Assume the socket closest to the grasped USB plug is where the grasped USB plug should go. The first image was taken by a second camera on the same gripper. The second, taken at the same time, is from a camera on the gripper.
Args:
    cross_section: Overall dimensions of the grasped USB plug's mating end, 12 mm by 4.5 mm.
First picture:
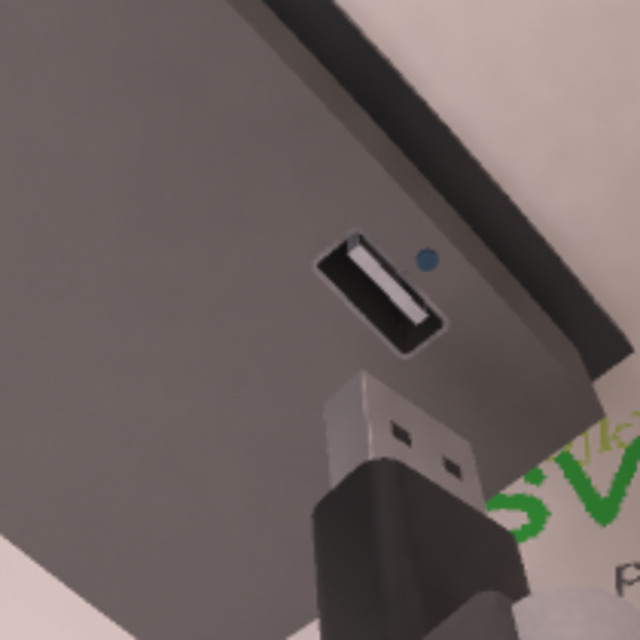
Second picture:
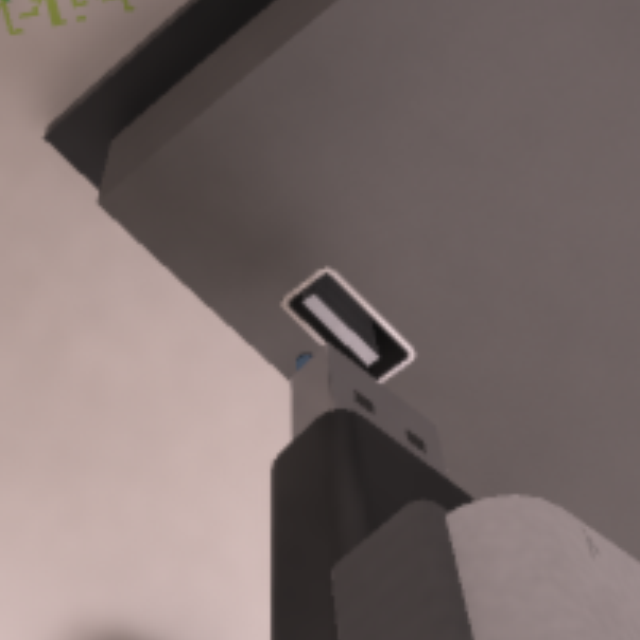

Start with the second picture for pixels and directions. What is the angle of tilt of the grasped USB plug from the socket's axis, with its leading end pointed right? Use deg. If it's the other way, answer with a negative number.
1

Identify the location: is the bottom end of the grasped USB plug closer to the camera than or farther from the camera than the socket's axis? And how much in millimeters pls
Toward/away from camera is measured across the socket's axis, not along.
Closer, 3.4 mm

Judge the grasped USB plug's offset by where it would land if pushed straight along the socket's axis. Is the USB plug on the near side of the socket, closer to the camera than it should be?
Yes

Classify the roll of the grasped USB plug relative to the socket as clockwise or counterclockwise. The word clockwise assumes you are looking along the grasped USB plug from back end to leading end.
Counterclockwise

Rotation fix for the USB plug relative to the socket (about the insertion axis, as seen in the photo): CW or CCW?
CW

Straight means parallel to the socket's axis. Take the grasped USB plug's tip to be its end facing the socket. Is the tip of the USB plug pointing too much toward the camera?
No

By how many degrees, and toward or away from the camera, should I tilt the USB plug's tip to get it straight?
6 degrees, toward the camera.
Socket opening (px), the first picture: [381, 295]
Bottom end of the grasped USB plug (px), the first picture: [398, 423]
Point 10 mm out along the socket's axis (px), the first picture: [389, 347]
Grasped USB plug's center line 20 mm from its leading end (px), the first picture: [430, 610]
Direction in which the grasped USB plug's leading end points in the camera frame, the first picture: [-0.09, -0.56, 0.83]
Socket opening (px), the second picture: [349, 329]
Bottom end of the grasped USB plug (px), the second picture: [364, 402]
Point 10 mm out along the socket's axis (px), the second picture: [360, 392]
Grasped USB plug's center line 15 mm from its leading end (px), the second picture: [379, 514]
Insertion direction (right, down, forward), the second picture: [-0.06, -0.47, 0.88]
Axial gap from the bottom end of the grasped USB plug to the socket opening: 16.2 mm
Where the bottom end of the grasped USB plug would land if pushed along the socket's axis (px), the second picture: [346, 298]
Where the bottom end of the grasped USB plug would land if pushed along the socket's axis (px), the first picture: [385, 328]

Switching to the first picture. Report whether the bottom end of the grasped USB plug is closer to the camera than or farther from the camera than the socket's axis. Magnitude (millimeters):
Farther, 3.4 mm

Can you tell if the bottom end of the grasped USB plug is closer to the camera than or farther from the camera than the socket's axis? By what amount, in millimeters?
Farther, 3.4 mm
